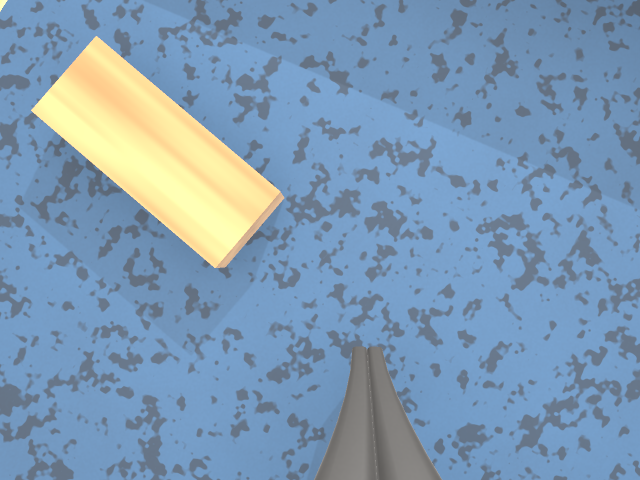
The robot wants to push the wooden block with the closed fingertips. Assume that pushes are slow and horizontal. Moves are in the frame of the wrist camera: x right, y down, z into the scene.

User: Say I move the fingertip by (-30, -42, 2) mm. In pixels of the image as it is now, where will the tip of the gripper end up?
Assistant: (235, 179)

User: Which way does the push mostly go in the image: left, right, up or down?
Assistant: up

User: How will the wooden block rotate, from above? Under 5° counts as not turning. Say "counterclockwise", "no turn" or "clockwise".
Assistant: counterclockwise

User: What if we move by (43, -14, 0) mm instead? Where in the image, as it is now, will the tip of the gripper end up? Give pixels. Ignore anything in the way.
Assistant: (551, 301)
